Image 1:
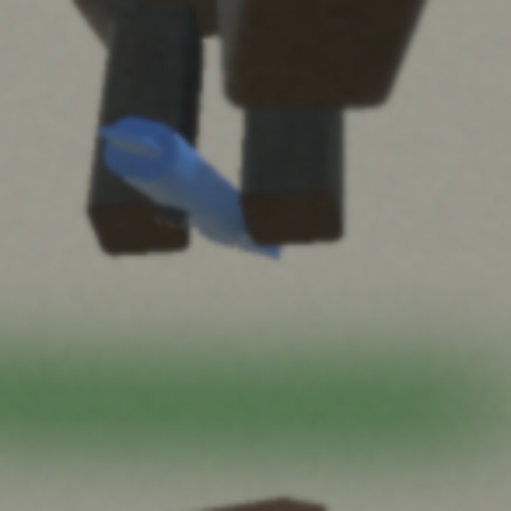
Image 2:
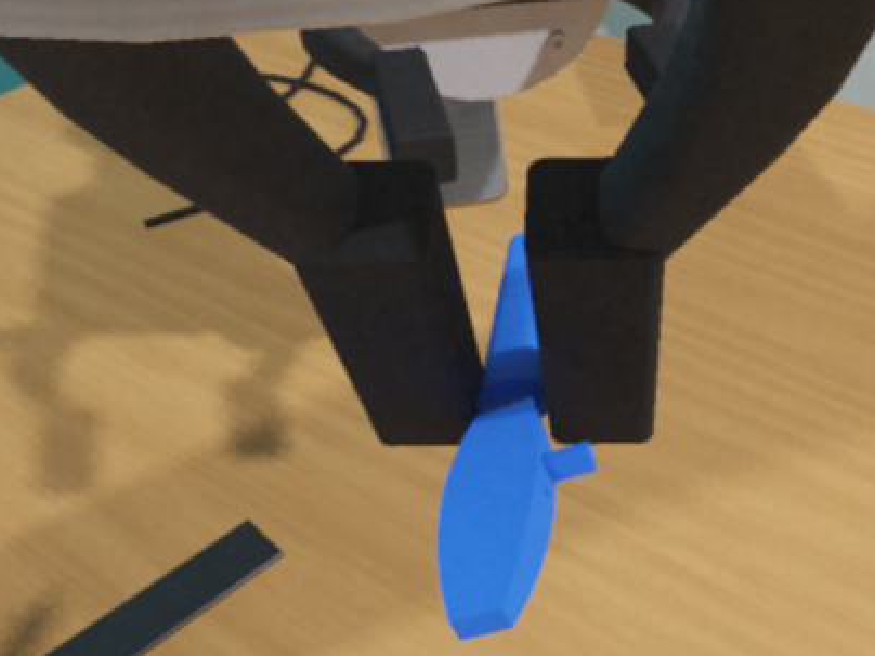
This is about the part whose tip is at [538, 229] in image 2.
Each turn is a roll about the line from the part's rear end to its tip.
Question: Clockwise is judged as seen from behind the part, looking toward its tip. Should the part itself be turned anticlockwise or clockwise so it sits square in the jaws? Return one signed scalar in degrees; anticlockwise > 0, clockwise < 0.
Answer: -18

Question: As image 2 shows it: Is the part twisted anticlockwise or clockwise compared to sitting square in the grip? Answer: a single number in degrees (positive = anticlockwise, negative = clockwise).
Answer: 18
